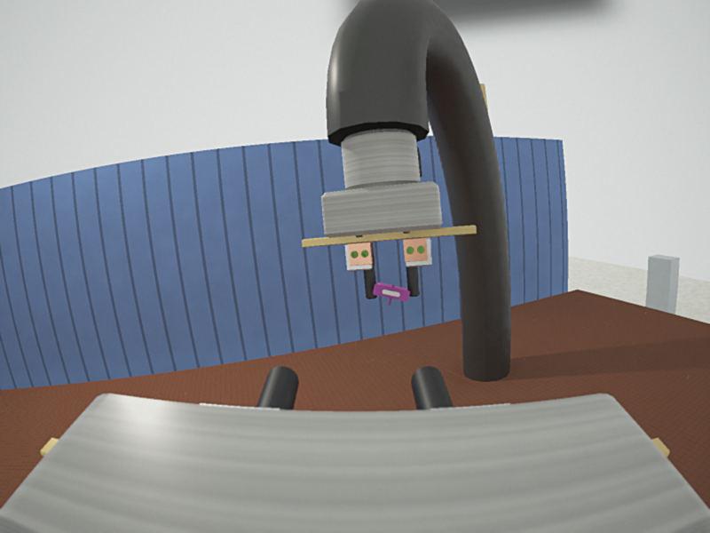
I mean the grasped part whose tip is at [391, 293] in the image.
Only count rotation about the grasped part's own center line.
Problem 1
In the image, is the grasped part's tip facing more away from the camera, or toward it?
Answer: toward
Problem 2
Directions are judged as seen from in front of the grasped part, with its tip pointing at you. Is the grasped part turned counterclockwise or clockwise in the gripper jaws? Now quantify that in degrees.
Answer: clockwise, 16°
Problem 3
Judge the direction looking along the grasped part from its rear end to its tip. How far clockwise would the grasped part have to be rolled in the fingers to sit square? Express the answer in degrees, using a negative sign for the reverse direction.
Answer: 16
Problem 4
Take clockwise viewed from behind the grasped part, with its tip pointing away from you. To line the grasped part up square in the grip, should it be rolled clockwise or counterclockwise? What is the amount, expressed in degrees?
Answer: clockwise, 16°
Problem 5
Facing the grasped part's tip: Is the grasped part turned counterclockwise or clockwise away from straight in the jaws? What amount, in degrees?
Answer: clockwise, 16°
